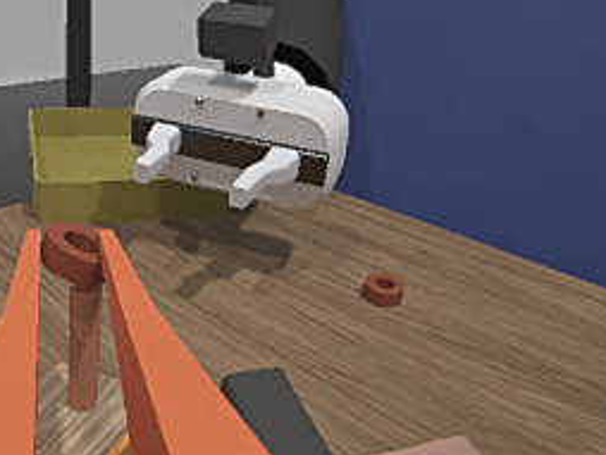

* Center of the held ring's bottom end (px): [71, 265]
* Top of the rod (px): [86, 284]
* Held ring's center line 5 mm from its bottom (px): [78, 251]
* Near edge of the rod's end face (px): [86, 293]
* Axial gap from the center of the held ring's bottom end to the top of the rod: 6 mm
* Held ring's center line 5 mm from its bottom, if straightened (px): [72, 250]
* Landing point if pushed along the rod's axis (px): [71, 282]
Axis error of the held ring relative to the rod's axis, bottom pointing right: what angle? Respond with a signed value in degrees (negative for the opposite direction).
-22
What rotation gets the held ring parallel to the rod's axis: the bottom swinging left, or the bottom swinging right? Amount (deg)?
Right, 22°
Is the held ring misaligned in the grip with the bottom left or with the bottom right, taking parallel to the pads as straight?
Left
